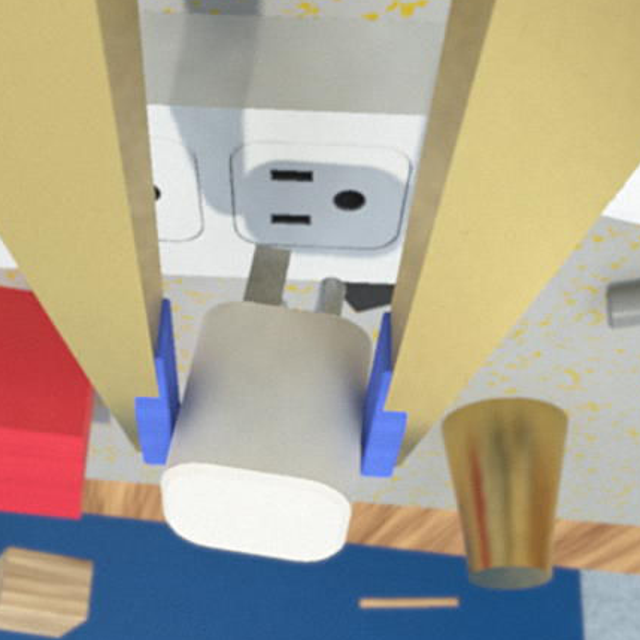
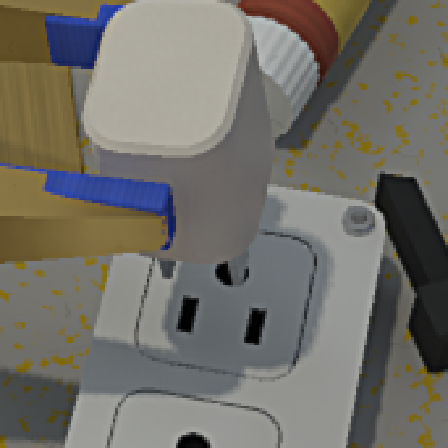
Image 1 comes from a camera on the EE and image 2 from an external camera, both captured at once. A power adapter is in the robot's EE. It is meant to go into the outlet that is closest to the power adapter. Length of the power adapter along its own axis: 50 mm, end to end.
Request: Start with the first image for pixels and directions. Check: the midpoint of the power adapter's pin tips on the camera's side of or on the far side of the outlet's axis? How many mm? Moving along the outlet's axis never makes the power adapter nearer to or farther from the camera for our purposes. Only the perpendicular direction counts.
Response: camera's side, 3 mm

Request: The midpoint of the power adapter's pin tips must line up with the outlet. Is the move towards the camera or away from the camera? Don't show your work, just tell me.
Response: away

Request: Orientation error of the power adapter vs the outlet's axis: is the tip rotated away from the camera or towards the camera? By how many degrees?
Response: away, 10 deg

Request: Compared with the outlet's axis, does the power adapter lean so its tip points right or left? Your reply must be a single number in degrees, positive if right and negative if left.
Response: 6

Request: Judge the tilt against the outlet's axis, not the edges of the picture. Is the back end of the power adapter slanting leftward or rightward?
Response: It slants leftward.
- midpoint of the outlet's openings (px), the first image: [318, 199]
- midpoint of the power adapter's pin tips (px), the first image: [300, 279]
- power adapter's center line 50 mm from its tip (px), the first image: [254, 517]
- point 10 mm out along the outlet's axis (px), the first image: [316, 243]
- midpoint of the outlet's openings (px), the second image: [226, 297]
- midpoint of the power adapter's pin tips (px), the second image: [212, 242]
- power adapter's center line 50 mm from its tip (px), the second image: [166, 72]
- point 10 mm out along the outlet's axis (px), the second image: [229, 266]
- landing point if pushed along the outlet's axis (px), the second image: [206, 306]
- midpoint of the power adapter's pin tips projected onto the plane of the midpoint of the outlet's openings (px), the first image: [304, 187]
